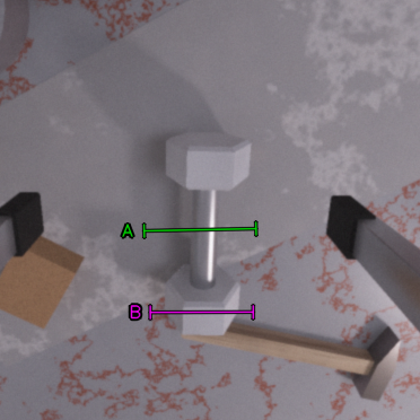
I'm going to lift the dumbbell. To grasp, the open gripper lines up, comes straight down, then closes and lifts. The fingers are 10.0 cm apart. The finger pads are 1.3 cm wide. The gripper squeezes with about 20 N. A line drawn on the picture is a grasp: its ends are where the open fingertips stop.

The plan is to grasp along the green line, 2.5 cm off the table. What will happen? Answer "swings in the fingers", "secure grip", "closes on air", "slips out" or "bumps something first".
secure grip
